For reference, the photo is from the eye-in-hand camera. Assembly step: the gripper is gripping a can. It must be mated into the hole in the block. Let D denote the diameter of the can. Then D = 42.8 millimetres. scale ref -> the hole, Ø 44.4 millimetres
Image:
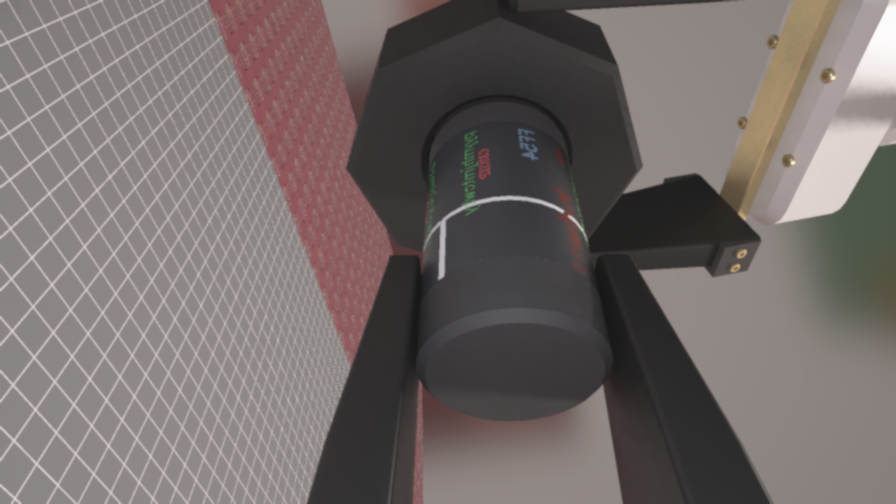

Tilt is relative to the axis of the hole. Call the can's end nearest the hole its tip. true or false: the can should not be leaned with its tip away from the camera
false
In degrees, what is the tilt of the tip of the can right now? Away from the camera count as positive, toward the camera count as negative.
-2°
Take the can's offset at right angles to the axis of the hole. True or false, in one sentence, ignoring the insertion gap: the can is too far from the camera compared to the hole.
False, it is not too far from the camera.
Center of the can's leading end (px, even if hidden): (497, 158)
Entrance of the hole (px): (496, 163)
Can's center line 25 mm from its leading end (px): (501, 211)
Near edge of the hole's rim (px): (491, 101)
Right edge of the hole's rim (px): (566, 157)
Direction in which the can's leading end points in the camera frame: [0.02, -0.71, 0.70]
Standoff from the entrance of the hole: 0.9 mm
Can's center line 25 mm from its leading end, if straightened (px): (501, 208)
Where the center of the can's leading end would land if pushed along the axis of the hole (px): (497, 157)
